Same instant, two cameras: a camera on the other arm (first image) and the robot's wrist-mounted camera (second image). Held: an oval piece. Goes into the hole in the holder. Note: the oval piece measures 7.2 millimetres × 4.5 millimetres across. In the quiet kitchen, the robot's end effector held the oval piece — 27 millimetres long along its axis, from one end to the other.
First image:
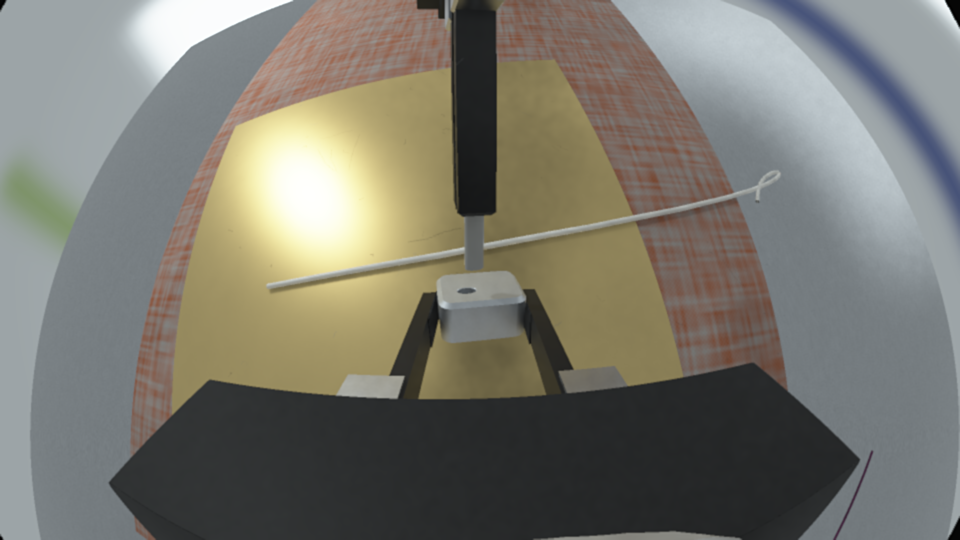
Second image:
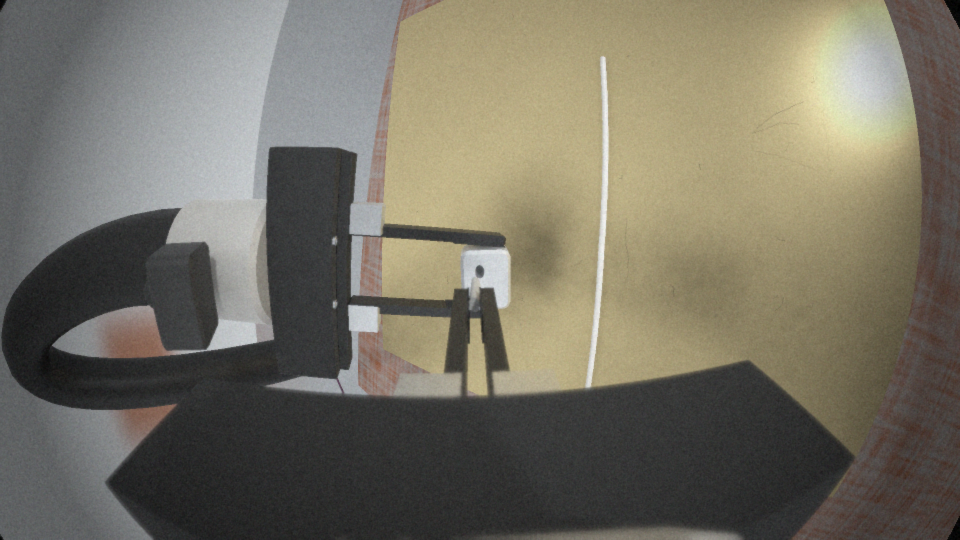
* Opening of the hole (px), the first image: (466, 290)
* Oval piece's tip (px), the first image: (474, 267)
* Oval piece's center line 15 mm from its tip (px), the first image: (474, 230)
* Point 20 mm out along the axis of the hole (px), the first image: (465, 243)
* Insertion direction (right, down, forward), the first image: [0.01, 0.90, 0.44]
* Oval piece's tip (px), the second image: (475, 283)
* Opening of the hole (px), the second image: (479, 272)
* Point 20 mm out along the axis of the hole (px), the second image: (480, 284)
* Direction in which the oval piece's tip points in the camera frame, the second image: [0.02, -0.30, 0.95]
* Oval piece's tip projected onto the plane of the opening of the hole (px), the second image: (475, 276)
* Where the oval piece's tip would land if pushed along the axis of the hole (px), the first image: (474, 292)

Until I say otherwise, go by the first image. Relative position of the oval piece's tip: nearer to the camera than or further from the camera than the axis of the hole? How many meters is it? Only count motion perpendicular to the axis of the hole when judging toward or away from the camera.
Nearer, 0.0020 m

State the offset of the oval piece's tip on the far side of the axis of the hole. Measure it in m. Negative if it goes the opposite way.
-0.0020

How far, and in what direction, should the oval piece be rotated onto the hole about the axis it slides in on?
8.2 degrees clockwise

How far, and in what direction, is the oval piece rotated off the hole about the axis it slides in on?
8.2 degrees counterclockwise

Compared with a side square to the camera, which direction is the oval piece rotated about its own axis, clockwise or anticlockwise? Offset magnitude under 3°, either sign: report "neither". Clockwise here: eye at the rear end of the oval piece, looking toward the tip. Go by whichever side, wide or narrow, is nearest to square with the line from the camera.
Anticlockwise

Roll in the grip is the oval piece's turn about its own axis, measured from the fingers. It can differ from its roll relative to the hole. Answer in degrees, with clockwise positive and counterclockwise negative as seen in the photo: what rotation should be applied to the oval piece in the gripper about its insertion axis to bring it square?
+8.2°

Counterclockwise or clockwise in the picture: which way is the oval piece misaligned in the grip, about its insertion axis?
counterclockwise

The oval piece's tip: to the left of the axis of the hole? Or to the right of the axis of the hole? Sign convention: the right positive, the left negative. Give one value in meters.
0.0030

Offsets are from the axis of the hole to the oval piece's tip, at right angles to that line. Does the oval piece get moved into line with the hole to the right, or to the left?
left
